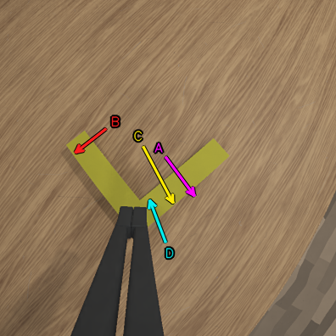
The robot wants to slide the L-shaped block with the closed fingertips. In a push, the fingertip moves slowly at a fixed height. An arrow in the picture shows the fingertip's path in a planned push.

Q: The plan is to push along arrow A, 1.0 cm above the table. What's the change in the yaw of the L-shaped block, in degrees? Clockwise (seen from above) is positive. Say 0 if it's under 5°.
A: 28
